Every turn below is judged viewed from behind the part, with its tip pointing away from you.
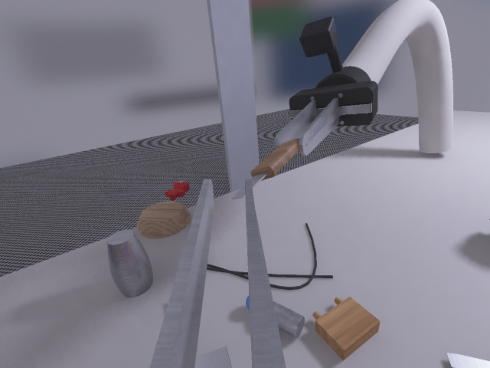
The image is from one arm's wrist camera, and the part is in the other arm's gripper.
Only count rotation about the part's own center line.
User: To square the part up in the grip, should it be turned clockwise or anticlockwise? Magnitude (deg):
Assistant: 16 deg anticlockwise
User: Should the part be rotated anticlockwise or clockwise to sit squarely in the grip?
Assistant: anticlockwise
